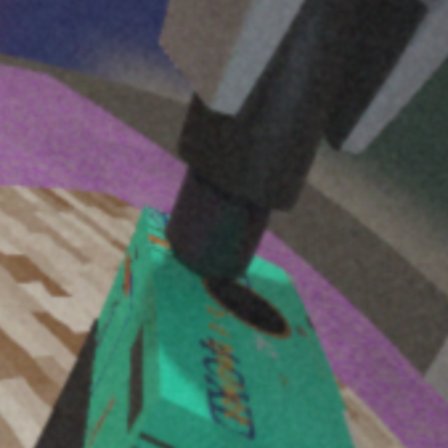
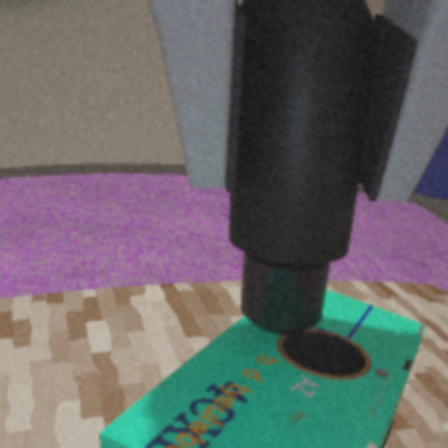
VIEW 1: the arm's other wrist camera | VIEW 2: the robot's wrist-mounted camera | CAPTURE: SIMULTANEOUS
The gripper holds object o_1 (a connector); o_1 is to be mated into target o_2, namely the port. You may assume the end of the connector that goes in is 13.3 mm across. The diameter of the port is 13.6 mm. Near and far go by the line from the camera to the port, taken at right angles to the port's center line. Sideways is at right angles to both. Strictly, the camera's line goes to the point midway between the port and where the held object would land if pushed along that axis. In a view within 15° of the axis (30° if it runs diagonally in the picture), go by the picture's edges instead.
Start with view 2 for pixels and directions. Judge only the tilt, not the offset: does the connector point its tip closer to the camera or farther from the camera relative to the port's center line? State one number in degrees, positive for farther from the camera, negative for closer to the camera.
+4
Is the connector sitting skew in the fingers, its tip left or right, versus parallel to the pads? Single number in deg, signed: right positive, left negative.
0
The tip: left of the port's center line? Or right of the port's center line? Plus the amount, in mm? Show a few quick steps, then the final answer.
Tip at [280, 320], port at [324, 352]
Gap along the axis ≈ 2.1 mm
Pushed straight in, it lands at [278, 331]
Its miss has a component of 49.6 px left
Scale that way ≈ 6.2 px/mm
Offset = 49.6 / 6.2 = 8.0 mm
Answer: Left, 8.0 mm
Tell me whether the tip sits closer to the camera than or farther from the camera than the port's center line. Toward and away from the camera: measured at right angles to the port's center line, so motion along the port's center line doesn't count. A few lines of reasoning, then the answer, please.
View 2: tip at [280, 320], port at [324, 352]
View 1: tip at [200, 262], port at [247, 304]
Let g be the gap along the axis, d the offset away from view 2's camera, and s the offset to the right in view 2
s ≈ -8.0 mm
In view 2 it looks 3.4 mm out along the axis: 0.88 g + 0.47 d + 0.03 s = 3.4
In view 1 it looks -8.7 mm across the axis (right is positive): -0.56 d + 0.83 s = -8.7
Solving: g = 2.2 mm, d = 3.7 mm
Answer: Farther
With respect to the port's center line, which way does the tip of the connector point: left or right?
Right
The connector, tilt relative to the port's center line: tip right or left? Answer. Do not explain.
Right
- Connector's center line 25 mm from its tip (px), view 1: [263, 99]
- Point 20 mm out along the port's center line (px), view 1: [305, 177]
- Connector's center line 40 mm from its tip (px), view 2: [303, 67]
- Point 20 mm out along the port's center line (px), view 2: [351, 232]
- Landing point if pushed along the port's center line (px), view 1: [194, 275]
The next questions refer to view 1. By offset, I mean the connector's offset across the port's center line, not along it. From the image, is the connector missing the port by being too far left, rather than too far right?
Yes
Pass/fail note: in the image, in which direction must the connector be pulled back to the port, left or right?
Right
